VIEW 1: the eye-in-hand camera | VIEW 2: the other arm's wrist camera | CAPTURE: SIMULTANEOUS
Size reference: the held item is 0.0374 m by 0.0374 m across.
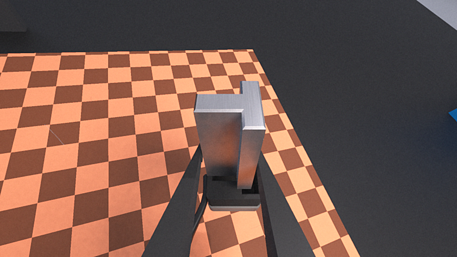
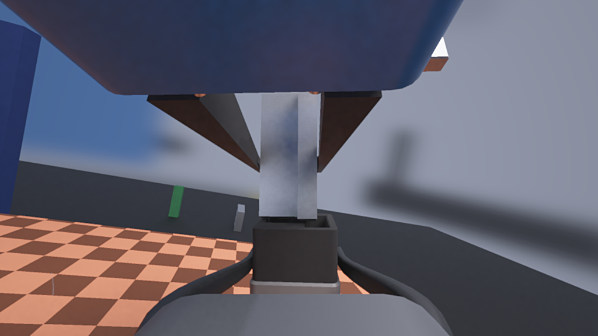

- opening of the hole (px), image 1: (234, 170)
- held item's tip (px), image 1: (228, 169)
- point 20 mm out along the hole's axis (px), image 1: (235, 162)
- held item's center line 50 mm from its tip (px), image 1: (228, 137)
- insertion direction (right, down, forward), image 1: [0.00, 0.54, 0.84]
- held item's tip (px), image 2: (288, 217)
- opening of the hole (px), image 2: (297, 220)
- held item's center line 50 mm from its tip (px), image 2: (289, 144)
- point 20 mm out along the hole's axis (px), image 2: (297, 190)
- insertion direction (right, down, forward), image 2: [0.00, 1.00, -0.01]
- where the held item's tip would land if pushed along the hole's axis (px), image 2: (288, 219)
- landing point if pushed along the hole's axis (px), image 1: (228, 169)
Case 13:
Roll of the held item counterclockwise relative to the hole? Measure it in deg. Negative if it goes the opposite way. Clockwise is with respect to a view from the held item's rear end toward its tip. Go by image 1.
0
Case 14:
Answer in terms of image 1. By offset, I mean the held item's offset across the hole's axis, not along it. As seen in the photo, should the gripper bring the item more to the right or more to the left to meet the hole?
It should bring it more to the right.
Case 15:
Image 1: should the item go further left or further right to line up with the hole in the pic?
further right
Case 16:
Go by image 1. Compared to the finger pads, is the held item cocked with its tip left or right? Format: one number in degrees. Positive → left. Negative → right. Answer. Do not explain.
0
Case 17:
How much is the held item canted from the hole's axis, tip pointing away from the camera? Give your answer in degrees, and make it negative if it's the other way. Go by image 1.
-5
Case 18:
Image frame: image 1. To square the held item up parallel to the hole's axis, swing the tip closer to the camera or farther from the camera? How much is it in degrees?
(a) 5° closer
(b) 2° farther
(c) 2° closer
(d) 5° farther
d
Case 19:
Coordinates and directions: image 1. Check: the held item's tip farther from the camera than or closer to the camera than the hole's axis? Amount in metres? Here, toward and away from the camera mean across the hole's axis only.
farther, 0.001 m
